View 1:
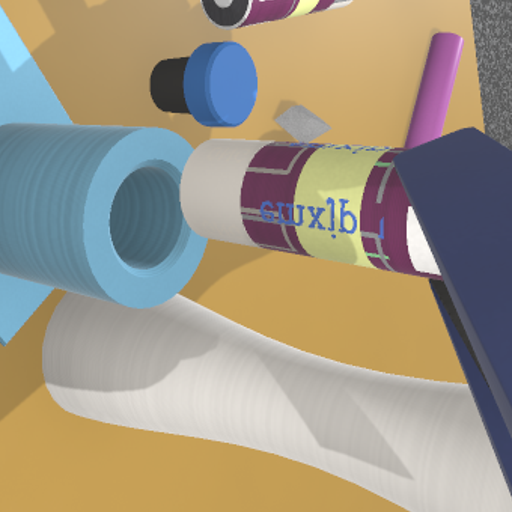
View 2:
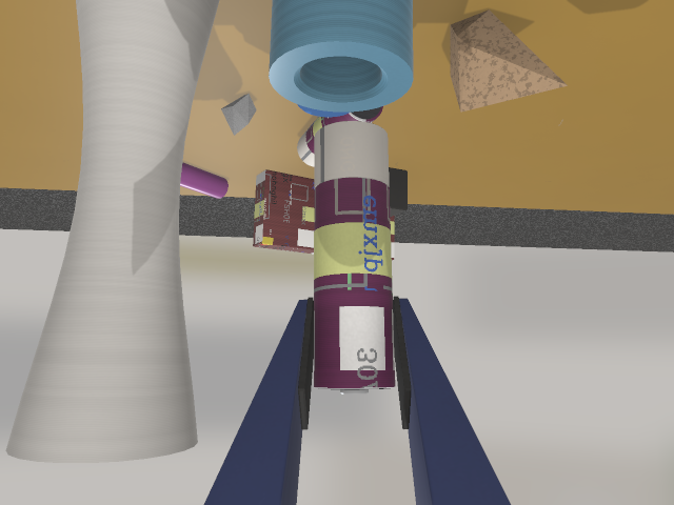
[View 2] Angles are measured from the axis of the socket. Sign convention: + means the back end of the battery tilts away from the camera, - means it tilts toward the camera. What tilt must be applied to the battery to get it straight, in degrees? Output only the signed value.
+2.8
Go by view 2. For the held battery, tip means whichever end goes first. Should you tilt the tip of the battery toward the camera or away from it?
toward
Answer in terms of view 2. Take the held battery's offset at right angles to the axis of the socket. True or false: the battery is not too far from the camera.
False
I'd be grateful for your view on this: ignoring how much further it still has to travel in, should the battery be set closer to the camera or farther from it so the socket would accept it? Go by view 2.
closer
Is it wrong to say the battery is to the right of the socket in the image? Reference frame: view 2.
No
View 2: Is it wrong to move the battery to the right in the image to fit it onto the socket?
Yes
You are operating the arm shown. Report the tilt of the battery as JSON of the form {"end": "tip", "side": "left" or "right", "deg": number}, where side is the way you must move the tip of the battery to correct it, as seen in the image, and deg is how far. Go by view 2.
{"end": "tip", "side": "right", "deg": 1.7}
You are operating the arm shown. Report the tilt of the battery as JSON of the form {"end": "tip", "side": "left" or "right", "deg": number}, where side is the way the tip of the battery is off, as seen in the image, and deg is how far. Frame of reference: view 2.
{"end": "tip", "side": "left", "deg": 1.7}
